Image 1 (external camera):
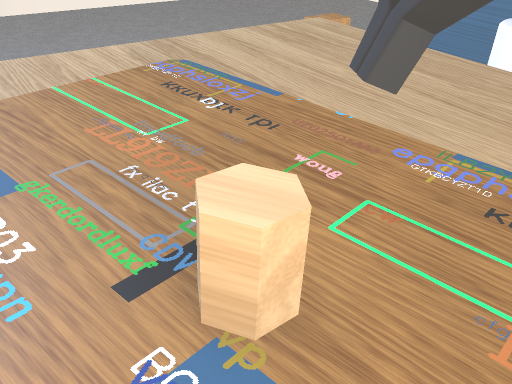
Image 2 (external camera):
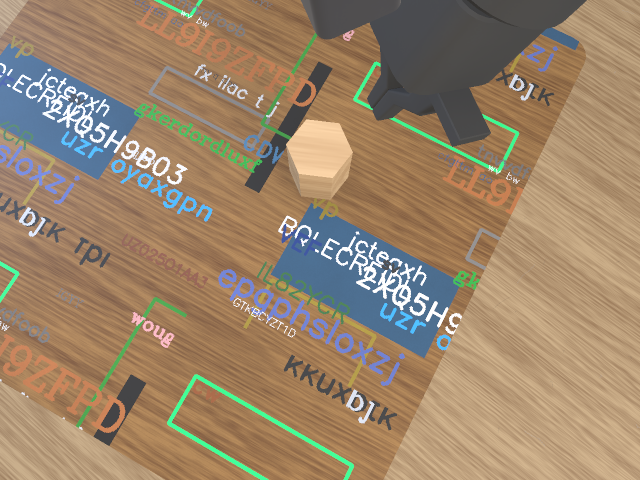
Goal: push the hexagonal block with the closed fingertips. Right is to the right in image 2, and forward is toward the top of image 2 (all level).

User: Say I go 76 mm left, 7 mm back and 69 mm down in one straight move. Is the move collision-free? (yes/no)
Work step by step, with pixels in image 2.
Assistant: Path of the gripper's tip: (380, 107) to (245, 166)
Height above the table: 81 mm to 12 mm
After 52 mm, a finger hits the hexagonal block at (311, 137).
Answer: no
